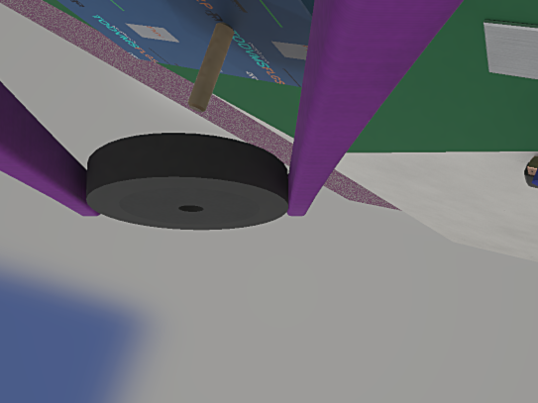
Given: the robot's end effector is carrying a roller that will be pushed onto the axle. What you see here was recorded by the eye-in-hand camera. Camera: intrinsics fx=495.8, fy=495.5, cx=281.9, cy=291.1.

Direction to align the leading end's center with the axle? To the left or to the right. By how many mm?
Left, 4.1 mm
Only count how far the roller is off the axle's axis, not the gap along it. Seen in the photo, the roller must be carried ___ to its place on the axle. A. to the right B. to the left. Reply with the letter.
B
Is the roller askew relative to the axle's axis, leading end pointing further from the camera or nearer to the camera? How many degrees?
Further, 15°
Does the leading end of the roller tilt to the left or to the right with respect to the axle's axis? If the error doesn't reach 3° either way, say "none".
Left
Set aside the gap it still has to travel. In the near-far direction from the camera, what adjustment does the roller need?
Move it farther from the camera.
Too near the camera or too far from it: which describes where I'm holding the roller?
Too near the camera.
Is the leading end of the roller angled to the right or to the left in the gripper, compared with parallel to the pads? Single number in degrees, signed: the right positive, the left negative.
0
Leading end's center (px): [191, 171]
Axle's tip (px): [195, 109]
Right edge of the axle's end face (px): [202, 112]
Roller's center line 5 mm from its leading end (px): [191, 191]
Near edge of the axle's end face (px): [196, 107]
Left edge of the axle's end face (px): [189, 106]
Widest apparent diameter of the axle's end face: 14 px
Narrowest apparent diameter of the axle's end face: 3 px
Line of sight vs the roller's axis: 71°
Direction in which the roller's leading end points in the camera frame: [-0.01, -1.00, 0.10]
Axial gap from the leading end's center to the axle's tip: 15.1 mm
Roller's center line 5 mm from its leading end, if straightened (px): [184, 190]
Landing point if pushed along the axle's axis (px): [212, 112]
